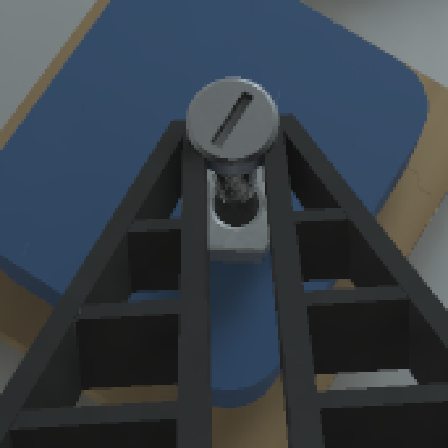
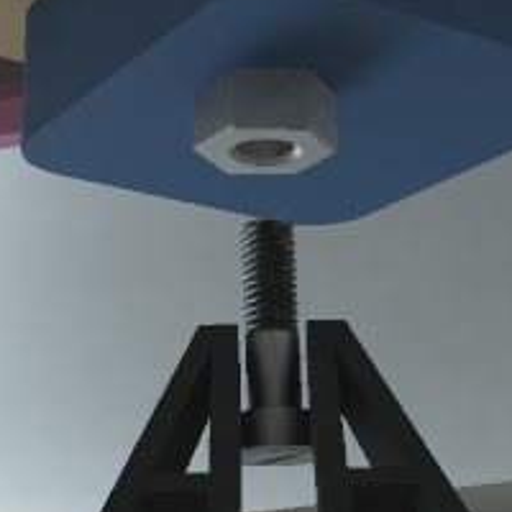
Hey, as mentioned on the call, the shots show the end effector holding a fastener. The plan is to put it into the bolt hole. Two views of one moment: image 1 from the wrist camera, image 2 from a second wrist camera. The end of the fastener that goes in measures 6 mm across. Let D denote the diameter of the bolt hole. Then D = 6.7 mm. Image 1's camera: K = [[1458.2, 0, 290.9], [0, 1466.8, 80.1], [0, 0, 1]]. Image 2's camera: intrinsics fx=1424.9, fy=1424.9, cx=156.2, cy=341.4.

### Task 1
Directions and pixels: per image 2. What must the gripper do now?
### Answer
It's lined up and straight, so slide it straight in.
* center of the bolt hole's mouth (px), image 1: [236, 202]
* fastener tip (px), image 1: [235, 184]
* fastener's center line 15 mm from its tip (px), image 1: [233, 148]
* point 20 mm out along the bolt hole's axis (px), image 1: [238, 160]
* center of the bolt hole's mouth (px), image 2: [265, 152]
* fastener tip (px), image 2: [267, 225]
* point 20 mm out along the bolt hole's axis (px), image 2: [266, 327]
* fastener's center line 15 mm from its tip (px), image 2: [273, 359]
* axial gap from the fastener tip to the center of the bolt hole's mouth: 8 mm
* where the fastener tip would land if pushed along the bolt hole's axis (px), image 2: [267, 153]
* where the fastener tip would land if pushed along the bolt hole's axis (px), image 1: [234, 201]
